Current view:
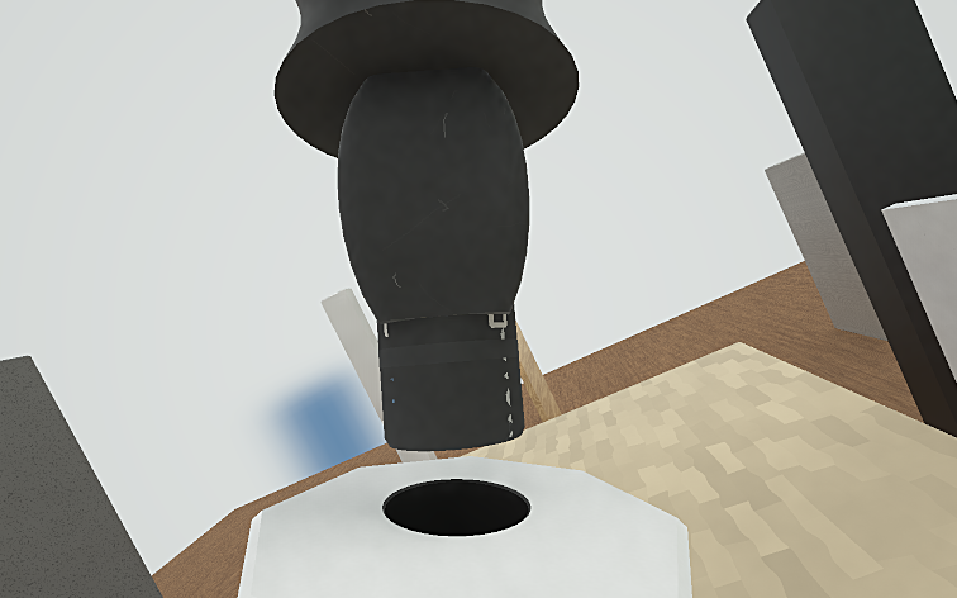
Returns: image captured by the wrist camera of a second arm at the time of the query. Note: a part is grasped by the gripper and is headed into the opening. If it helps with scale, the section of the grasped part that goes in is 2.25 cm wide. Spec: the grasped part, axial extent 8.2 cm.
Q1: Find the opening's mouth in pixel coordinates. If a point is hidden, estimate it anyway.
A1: (456, 503)

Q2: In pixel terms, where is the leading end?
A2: (455, 437)

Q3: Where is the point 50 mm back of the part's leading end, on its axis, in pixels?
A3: (432, 137)

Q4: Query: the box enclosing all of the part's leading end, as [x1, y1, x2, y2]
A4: [388, 426, 522, 451]

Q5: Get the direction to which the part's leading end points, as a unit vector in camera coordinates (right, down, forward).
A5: [0.08, 0.99, -0.08]

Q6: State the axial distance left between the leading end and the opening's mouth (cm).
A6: 1.25 cm

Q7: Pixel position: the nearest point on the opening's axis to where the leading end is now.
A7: (457, 430)

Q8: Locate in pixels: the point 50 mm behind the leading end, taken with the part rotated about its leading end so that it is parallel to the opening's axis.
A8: (457, 126)

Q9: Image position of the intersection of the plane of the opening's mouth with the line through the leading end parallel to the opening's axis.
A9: (455, 515)

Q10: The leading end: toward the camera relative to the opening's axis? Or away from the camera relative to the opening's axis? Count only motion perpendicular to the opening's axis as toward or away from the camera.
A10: toward

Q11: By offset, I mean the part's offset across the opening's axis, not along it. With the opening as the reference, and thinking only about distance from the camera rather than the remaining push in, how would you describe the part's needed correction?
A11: Further from the camera

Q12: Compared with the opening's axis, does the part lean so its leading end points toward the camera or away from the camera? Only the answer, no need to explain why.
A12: toward

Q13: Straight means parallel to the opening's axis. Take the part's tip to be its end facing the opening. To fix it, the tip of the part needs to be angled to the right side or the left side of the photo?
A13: It needs to be angled to the left side.

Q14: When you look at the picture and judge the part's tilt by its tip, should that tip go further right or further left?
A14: The tip should go further left.
